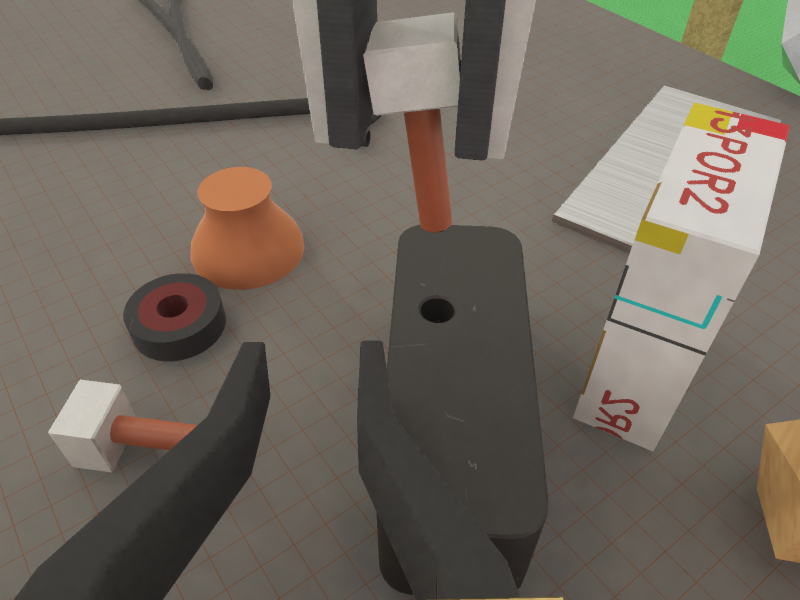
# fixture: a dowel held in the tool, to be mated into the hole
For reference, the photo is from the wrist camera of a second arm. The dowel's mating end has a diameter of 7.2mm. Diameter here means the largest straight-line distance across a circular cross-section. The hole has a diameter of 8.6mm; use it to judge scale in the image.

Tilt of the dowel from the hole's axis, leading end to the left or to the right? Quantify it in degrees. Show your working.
Leading end at [436, 225]
30 mm back along its center line: [420, 98]
If it were straight, that would be at [443, 104]
The difference has a component of 23.7 px to the left
At about 5.18 px/mm, that's 23.7 / 5.18 = 4.6 mm
Its rear end leans asin(4.6 / 30) = 9° that way, so its leading end points to the right
So: 9 degrees right
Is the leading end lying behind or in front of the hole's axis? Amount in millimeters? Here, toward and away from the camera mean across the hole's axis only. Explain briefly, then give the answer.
Leading end at [436, 225], hole at [437, 308]
Gap along the axis ≈ 27.6 mm
Pushed straight in, it lands at [431, 309]
Its miss has a component of 0.9 px toward the viewer
Scale that way ≈ 2.88 px/mm
Offset = 0.9 / 2.88 = 0.3 mm
So: 0.3 mm in front
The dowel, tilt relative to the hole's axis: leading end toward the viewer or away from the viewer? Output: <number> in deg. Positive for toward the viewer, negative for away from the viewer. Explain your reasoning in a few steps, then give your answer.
If it were straight, the dowel would be seen about 50° from end-on
It's seen about 56° from end-on
Its rear end leans 56 - 50 = 6° away from the viewer, so its leading end points toward the viewer
So: 6
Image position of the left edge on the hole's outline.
[420, 307]
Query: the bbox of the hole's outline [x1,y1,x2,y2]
[420, 296, 454, 321]
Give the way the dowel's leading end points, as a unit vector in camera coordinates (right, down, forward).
[0.14, 0.76, 0.64]
